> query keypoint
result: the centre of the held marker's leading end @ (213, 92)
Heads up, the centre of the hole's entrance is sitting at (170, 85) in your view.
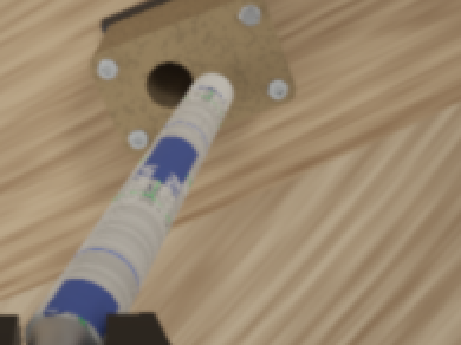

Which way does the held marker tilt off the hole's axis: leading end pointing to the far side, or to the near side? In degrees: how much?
1° to the far side

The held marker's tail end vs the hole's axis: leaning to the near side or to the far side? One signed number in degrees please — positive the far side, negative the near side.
-1

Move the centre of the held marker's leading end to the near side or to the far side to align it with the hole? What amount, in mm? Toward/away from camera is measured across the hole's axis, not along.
0.6 mm to the near side

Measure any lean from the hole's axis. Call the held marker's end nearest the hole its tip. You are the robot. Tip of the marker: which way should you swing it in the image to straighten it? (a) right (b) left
b

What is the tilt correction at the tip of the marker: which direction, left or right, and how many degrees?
Left, 10°

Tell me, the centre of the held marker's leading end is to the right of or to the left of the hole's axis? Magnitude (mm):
13.0 mm right

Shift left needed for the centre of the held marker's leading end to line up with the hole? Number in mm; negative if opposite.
13.0
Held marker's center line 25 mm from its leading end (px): (198, 118)
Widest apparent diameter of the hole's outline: 49 px
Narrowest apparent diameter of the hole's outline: 46 px
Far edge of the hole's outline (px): (169, 108)
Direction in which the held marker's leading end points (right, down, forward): [0.29, -0.36, 0.89]
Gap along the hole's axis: 3.5 mm
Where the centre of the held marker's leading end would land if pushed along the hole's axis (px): (212, 88)
